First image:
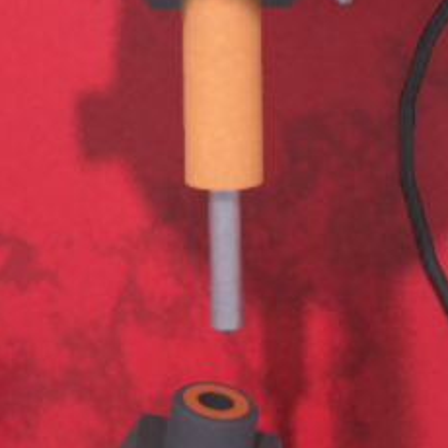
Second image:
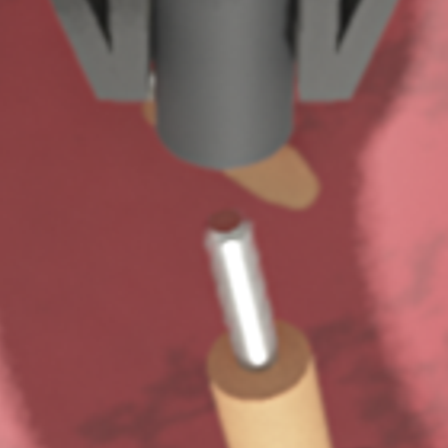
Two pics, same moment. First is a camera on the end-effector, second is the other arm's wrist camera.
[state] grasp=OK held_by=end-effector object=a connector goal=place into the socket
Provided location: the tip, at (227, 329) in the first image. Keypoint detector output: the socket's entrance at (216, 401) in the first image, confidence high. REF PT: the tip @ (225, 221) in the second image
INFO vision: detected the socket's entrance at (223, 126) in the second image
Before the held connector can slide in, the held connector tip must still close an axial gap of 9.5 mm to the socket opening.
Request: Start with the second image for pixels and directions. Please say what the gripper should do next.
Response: Swing the connector's back end 10° left, pivoting on its tip. Shift the connector 1.1 mm away from the camera. Then guide it straight in.
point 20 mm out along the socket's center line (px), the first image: (240, 241)
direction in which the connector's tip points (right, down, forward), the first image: [0.02, 1.00, 0.01]
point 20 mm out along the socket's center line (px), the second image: (223, 297)
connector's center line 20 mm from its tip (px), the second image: (262, 373)
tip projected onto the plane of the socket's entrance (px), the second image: (225, 135)
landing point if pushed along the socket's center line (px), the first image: (215, 405)
